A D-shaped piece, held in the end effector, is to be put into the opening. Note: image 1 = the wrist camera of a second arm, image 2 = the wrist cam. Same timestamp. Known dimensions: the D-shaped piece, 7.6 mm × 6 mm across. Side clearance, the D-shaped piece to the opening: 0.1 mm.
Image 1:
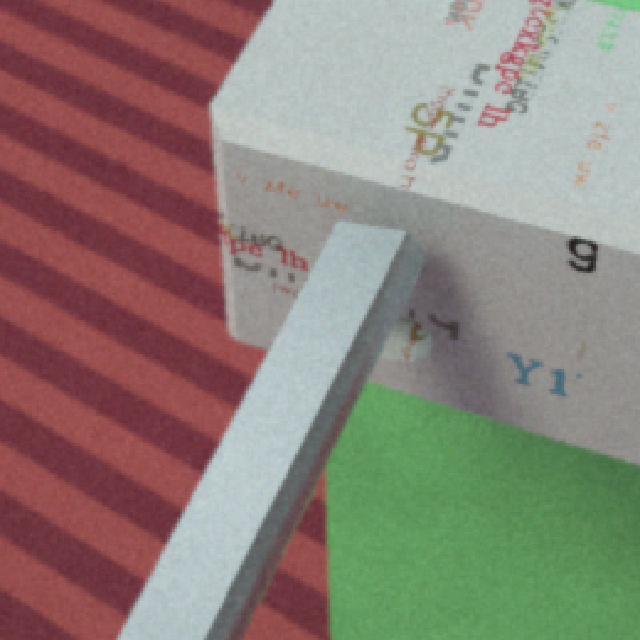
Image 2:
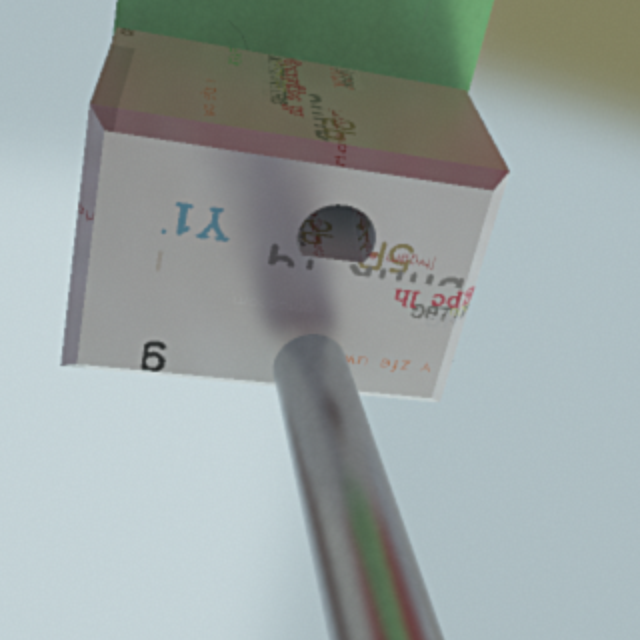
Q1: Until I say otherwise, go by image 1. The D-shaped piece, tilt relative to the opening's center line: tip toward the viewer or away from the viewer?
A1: toward
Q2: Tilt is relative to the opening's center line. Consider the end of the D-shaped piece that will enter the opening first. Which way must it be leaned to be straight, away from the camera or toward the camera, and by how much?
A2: Away from the camera, 8°
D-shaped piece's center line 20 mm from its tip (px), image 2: x=341, y=480
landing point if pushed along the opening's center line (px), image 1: x=390, y=222
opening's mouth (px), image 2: x=336, y=239
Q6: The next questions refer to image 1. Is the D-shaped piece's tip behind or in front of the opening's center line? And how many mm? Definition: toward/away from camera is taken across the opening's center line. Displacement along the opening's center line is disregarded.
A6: in front, 13.4 mm
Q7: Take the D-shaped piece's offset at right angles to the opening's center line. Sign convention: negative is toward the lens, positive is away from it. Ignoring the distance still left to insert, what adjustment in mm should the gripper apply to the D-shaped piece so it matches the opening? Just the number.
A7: 13.4
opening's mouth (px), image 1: x=387, y=330
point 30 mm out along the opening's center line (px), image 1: x=250, y=626
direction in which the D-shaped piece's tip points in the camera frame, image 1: [0.44, -0.72, 0.53]
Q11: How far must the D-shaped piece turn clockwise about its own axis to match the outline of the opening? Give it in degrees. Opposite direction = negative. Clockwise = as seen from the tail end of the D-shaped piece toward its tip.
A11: 16
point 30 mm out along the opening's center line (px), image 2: x=370, y=438
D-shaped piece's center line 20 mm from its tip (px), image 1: x=274, y=452
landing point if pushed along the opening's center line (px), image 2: x=308, y=353
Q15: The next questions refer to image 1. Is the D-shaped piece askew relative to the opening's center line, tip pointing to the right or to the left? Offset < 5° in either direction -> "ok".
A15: ok
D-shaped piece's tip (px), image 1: x=381, y=242
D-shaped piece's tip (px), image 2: x=309, y=366
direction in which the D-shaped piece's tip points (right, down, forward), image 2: [-0.25, -0.34, 0.91]
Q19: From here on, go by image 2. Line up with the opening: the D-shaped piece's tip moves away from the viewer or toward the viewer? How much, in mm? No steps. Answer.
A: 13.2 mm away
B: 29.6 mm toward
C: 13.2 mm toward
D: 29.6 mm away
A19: C
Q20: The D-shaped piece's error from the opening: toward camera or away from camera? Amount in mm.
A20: Away from camera, 13.2 mm.
